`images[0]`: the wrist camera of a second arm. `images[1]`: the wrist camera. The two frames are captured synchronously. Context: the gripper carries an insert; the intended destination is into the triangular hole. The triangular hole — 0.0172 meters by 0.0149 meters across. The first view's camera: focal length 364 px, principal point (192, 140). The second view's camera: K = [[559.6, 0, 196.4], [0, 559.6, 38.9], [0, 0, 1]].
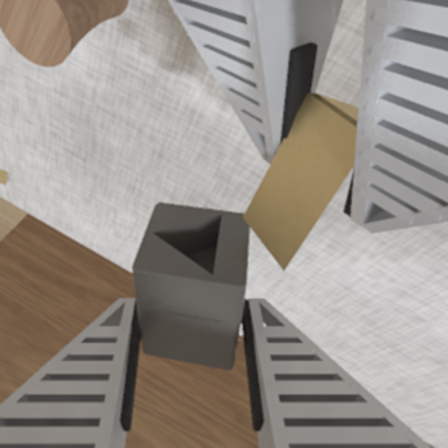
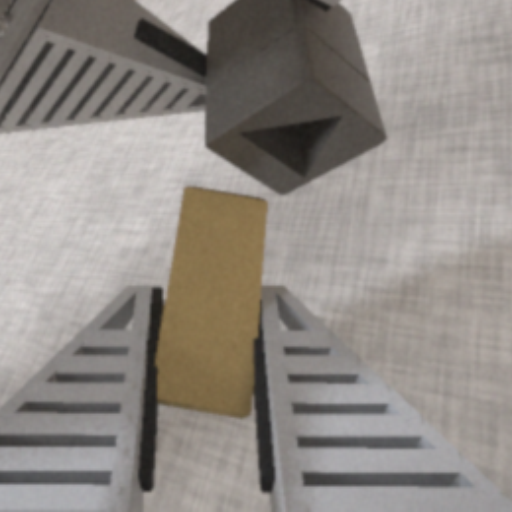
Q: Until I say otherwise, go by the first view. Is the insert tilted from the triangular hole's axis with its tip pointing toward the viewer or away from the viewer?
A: Toward
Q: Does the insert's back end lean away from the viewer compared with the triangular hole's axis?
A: Yes
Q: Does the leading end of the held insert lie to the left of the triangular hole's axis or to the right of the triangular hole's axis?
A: Right
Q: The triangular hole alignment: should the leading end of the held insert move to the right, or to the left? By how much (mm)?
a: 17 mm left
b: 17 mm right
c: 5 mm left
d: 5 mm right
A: a
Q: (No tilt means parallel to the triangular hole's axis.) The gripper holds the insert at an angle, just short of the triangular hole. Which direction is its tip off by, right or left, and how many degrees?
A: Left, 17 degrees
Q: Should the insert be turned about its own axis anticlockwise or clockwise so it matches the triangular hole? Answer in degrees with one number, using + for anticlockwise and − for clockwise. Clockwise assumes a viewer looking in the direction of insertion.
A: +23
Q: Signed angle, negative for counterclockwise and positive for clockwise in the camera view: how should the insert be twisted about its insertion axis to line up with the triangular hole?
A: -23°
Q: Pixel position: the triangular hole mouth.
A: (195, 239)
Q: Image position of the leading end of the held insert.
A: (275, 241)
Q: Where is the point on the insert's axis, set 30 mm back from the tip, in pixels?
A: (348, 122)
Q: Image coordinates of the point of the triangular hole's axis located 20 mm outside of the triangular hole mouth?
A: (197, 167)
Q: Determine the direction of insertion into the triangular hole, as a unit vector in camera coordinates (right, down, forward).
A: [-0.01, 0.83, 0.55]
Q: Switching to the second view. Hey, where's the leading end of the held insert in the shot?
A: (223, 197)
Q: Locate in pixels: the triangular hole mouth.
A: (294, 143)
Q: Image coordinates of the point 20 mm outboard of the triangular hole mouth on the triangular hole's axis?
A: (309, 256)
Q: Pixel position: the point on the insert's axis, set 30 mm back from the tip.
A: (199, 393)
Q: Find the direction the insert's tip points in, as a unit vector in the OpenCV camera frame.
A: [0.15, -0.83, 0.53]
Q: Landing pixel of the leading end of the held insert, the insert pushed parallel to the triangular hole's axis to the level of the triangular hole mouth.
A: (223, 186)
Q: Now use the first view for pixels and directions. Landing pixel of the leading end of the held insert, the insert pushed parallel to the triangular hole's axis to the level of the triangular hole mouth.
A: (273, 249)
